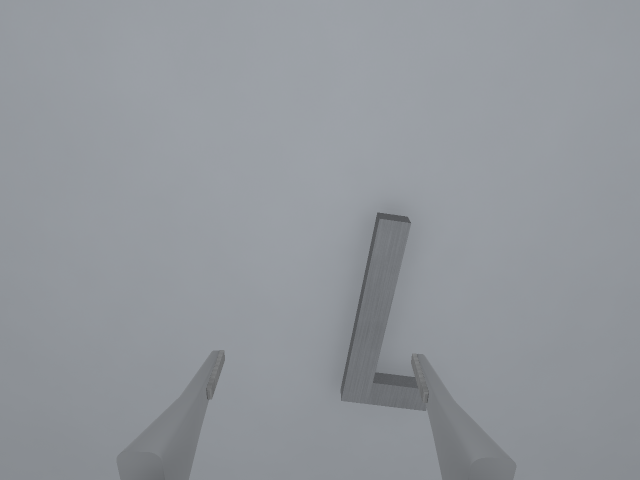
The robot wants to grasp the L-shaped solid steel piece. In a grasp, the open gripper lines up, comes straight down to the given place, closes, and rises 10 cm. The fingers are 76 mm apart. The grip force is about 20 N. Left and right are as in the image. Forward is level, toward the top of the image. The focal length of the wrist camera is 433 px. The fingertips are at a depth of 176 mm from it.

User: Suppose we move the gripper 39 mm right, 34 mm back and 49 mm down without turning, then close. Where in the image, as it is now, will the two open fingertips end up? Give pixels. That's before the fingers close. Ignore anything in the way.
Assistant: (321, 350) and (461, 353)

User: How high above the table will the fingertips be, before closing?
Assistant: 23 mm

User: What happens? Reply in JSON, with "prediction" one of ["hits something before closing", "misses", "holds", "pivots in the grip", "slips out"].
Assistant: {"prediction": "misses"}

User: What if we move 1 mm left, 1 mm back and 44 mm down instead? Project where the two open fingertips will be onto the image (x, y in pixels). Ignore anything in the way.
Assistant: (240, 302) and (391, 304)

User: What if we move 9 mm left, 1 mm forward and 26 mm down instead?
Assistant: (215, 317) and (380, 320)

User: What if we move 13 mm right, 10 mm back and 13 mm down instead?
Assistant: (262, 355) and (433, 358)
